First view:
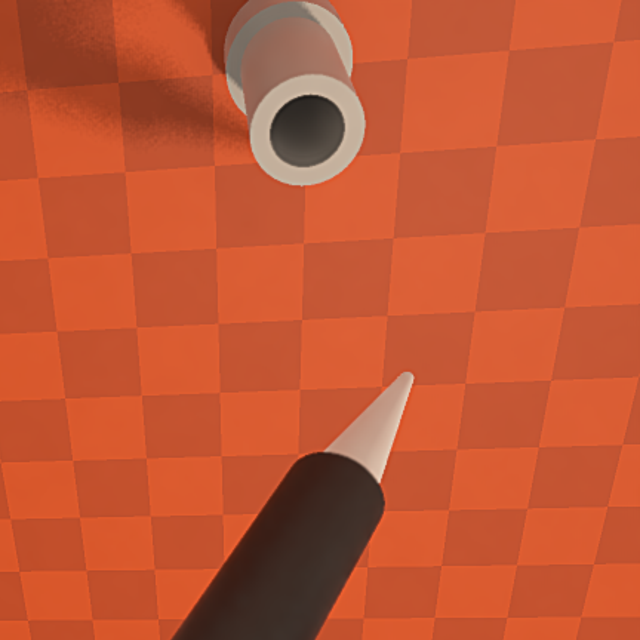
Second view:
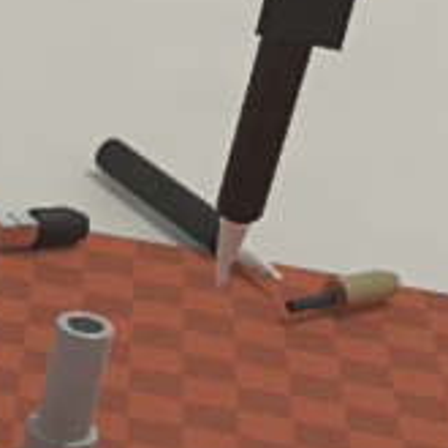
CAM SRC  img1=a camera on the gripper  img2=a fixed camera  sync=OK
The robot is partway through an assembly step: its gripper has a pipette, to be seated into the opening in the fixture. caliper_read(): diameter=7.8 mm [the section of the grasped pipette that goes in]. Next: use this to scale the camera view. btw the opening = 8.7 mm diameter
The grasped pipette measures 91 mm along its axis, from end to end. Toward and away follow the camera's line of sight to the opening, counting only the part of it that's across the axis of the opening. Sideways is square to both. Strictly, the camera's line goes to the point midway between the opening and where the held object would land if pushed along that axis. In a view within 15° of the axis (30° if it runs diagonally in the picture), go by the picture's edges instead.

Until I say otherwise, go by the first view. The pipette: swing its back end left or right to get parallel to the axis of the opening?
right
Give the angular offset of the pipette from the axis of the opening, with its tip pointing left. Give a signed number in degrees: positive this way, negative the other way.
-23
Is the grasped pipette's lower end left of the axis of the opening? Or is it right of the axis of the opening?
right
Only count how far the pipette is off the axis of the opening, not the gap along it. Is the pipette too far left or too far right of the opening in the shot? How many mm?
Right, 2.7 mm
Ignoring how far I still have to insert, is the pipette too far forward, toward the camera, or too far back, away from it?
It's too far back.
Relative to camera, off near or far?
Far
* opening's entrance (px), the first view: (307, 131)
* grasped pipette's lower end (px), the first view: (407, 377)
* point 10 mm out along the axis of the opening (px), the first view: (315, 161)
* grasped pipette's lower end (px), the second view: (217, 286)
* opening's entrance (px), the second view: (85, 324)
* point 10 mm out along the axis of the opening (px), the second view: (94, 285)
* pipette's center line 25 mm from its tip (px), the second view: (238, 212)
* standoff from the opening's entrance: 9.7 mm
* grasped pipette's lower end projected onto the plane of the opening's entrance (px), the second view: (207, 324)
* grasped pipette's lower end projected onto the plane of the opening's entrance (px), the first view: (394, 338)
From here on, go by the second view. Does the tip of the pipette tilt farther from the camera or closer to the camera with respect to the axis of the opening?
farther
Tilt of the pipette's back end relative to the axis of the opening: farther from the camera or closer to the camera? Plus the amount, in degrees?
25° closer
